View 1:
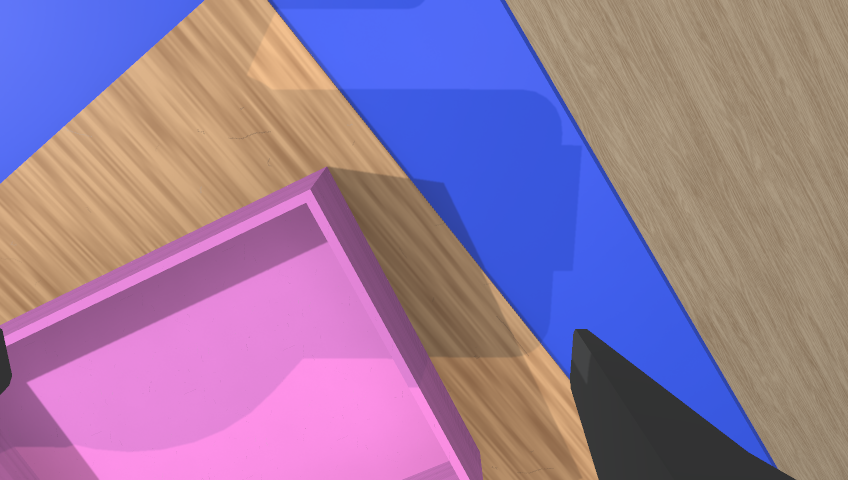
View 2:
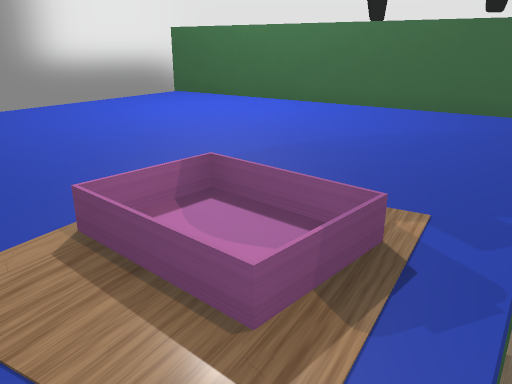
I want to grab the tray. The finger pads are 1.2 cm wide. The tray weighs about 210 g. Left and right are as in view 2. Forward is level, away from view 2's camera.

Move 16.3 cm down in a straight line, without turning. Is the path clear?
Yes
